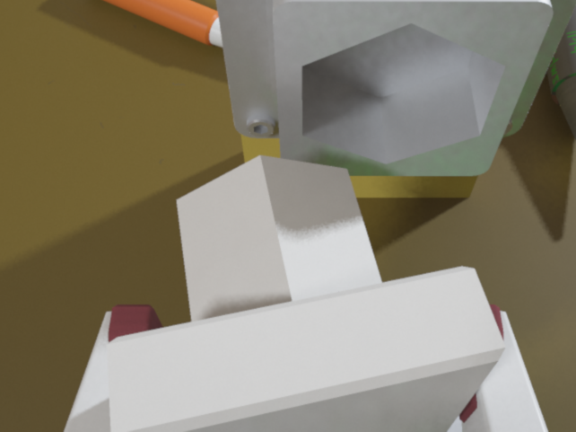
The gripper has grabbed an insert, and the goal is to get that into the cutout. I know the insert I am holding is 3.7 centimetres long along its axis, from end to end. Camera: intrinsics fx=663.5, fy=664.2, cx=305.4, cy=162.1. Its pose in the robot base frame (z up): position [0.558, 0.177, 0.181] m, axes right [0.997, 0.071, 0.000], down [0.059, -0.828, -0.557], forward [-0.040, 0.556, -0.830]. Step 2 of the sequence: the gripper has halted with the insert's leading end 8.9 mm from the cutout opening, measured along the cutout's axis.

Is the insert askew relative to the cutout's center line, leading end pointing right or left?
Left
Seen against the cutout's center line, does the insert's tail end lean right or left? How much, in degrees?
Right, 12°
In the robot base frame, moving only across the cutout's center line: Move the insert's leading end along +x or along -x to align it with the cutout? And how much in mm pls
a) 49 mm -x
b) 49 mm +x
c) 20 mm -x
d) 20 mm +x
d
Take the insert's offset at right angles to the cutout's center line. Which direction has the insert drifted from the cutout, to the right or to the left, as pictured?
It has drifted to the left.
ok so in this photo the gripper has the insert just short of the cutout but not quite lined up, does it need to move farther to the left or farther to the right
farther to the right
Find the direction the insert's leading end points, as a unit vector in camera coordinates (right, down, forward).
[-0.21, -0.80, 0.56]
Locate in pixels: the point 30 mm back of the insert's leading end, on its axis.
[304, 391]
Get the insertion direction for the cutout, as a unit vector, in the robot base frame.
[-0.07, 1.00, 0.00]
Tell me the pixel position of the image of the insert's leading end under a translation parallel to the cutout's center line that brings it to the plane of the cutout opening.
[267, 164]
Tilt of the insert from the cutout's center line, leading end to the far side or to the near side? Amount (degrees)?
0°
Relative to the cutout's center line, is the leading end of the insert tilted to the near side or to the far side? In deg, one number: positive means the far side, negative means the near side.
0
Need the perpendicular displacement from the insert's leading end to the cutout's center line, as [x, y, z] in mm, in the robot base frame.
[20.3, 1.4, 16.6]
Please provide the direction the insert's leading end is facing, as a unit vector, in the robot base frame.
[-0.28, 0.96, -0.02]
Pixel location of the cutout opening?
[396, 103]
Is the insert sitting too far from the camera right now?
Yes
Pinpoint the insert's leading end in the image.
[265, 209]
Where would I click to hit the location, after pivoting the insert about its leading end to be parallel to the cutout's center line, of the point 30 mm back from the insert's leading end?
[258, 398]
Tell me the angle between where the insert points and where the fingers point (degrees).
12°
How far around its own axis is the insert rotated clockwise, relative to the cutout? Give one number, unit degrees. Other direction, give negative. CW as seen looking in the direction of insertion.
0
